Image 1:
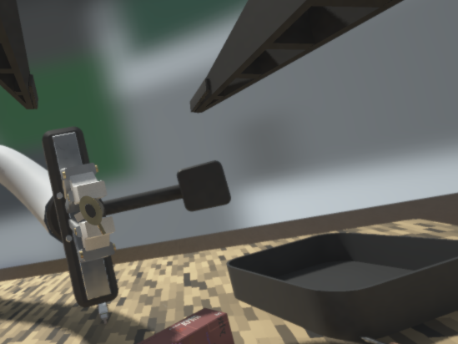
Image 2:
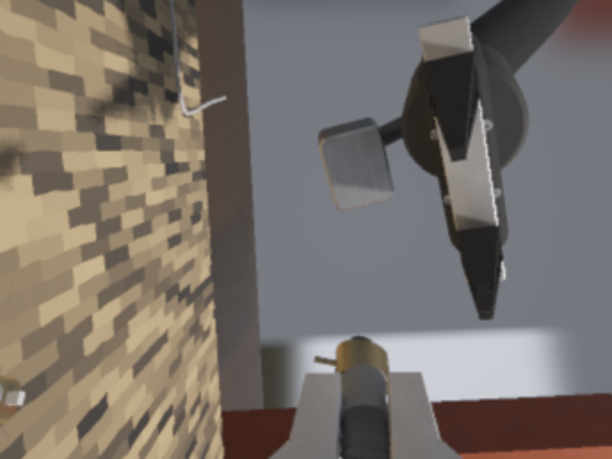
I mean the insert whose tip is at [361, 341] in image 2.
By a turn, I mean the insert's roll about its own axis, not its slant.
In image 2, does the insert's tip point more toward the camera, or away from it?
away
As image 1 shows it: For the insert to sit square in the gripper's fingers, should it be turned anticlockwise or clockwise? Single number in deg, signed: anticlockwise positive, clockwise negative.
-16
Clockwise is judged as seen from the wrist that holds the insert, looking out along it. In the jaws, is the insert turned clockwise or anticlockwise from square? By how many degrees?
16° clockwise
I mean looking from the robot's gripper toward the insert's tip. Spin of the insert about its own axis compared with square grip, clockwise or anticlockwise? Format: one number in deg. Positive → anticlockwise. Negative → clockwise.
-16
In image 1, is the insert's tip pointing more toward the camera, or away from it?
toward
